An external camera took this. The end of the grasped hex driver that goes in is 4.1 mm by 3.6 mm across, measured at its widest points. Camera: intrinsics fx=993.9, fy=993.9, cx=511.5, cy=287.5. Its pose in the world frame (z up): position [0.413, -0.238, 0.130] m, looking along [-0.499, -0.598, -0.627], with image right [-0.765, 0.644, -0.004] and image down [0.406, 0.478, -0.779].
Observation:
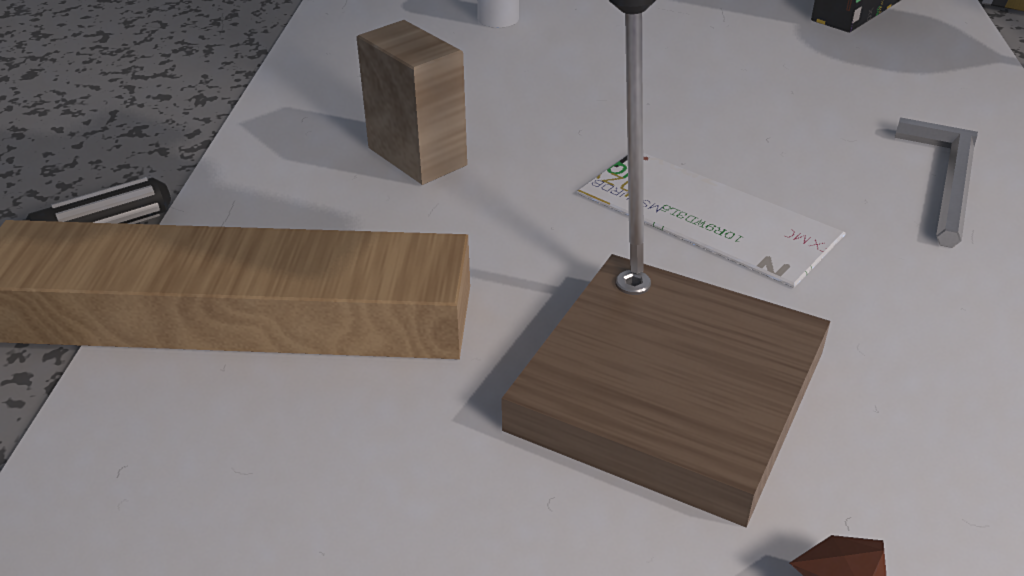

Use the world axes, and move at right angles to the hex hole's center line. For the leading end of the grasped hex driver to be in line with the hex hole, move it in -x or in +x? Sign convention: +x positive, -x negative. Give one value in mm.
3.7
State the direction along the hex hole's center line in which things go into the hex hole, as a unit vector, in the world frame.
[0.00, 0.00, -1.00]
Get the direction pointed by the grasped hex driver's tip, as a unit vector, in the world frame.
[-0.03, 0.09, -1.00]
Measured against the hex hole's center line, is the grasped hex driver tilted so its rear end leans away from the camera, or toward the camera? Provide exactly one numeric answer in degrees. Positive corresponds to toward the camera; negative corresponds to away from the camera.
-2.2
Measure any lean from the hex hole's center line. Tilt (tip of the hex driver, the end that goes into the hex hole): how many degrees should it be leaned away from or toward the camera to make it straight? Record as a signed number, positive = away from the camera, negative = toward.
2.2°
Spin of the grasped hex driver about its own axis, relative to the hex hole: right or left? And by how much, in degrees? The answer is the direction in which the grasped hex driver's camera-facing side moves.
3.0° left
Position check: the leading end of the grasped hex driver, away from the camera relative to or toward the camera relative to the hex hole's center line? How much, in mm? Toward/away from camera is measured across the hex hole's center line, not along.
4.3 mm away
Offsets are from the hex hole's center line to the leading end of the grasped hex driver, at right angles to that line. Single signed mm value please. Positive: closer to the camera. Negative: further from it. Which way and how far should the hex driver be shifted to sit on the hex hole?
4.3
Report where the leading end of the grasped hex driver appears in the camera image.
[636, 270]
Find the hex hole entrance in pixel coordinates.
[633, 279]
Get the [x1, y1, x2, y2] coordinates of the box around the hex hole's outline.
[625, 275, 641, 284]
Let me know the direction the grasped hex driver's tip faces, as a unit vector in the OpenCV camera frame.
[0.08, 0.81, 0.58]
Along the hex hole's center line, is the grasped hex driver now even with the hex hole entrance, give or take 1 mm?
Yes
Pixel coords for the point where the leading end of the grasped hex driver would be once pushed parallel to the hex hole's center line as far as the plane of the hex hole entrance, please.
[636, 270]
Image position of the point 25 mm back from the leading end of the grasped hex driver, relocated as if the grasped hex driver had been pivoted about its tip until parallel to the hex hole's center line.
[643, 197]
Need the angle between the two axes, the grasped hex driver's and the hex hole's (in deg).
5.4
